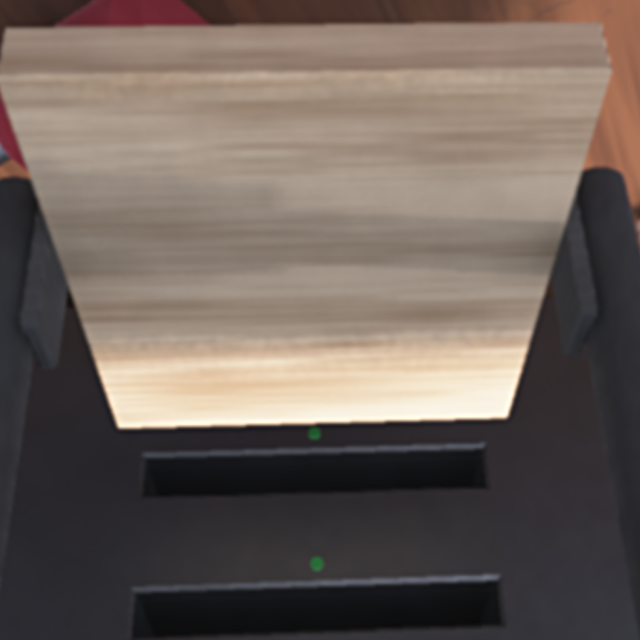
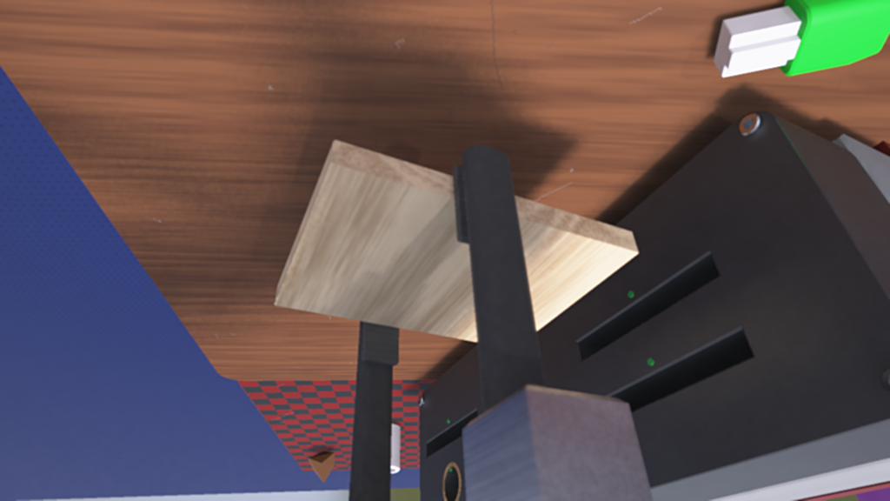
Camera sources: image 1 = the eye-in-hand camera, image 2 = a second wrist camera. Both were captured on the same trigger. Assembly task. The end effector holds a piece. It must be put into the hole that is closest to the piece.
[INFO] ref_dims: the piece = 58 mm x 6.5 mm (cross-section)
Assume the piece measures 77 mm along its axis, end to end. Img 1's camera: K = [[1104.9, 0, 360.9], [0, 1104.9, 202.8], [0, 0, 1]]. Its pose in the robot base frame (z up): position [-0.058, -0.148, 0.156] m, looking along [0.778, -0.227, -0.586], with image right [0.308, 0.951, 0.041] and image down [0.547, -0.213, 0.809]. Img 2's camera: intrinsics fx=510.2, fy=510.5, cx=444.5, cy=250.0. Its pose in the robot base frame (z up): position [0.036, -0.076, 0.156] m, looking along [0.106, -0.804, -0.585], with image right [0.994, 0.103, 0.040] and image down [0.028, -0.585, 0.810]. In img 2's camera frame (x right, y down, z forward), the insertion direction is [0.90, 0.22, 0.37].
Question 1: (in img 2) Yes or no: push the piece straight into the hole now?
Yes. It's lined up and straight, so slide it straight in.
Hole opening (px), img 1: (315, 470)
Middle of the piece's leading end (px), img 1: (313, 402)
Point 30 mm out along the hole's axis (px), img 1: (313, 392)
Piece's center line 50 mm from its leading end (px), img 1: (310, 210)
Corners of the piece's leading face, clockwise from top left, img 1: (122, 388), (501, 378), (506, 417), (119, 427)
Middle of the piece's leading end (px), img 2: (565, 297)
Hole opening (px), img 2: (637, 313)
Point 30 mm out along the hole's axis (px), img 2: (557, 295)
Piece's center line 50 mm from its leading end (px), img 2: (404, 260)
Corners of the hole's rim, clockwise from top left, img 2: (576, 342), (709, 253), (718, 275), (580, 360)
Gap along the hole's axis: 27.0 mm
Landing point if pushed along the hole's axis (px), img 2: (637, 314)
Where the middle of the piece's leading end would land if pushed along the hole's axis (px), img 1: (315, 472)
